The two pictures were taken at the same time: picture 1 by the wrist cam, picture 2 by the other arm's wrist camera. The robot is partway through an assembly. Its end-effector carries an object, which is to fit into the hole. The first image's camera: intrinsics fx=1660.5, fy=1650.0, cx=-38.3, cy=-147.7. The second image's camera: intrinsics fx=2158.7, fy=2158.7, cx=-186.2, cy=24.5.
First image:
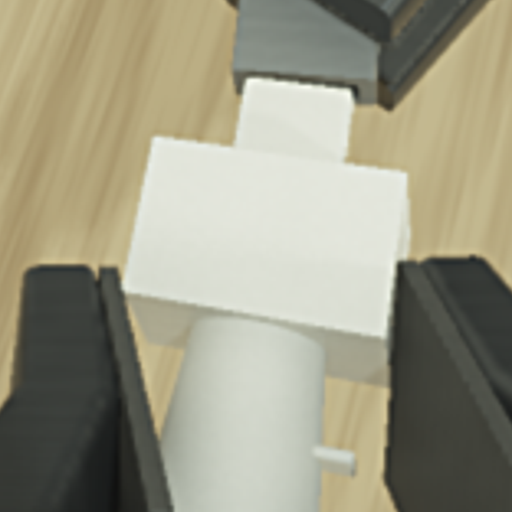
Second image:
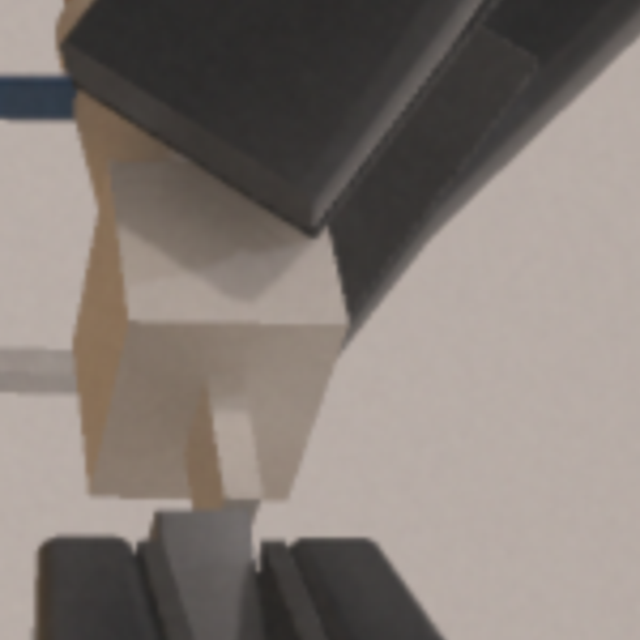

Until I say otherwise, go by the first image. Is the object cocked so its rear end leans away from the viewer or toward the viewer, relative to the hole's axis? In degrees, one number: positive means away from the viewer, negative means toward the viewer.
0

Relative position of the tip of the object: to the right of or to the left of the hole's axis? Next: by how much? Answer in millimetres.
Left, 0.3 mm

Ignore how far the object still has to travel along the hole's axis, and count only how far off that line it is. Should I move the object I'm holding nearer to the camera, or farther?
I should move it farther.

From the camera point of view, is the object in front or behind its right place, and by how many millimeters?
In front, 3.2 mm

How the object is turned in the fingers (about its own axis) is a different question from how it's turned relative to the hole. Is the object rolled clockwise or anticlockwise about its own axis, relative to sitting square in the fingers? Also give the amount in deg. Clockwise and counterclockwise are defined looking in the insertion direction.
Anticlockwise, 15°

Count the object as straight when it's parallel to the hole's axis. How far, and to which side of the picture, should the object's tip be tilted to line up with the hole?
4° to the left
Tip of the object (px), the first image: (300, 89)
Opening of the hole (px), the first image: (303, 87)
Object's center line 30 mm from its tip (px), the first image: (247, 404)
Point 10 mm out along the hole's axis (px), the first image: (294, 185)
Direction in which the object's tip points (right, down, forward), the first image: [0.25, -0.84, 0.49]
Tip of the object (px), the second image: (231, 535)
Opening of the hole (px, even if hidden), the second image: (187, 556)
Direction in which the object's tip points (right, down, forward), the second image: [0.00, 0.71, -0.70]
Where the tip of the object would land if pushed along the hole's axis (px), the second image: (234, 557)
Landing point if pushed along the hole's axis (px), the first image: (301, 73)
